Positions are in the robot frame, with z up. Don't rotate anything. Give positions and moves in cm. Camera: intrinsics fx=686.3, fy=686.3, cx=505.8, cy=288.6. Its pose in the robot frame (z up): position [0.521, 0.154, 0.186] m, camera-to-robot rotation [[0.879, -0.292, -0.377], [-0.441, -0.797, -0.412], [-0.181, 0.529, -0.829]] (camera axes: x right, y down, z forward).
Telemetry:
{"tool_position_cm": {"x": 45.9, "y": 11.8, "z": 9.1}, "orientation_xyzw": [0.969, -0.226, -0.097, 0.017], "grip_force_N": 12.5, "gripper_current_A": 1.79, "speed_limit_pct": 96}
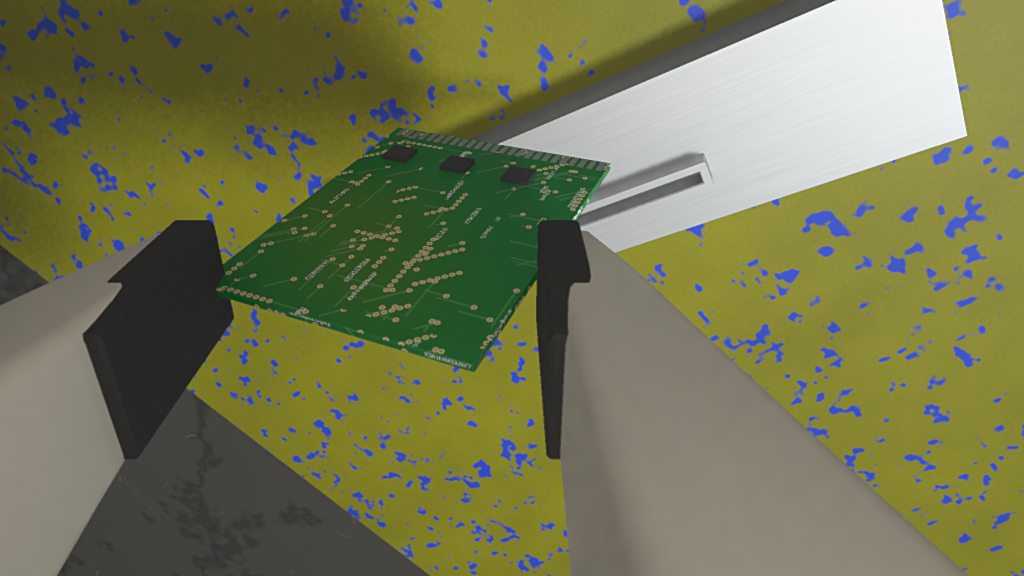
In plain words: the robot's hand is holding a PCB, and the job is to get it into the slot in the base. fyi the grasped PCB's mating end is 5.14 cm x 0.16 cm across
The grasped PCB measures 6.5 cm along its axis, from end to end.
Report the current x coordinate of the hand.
45.9 cm
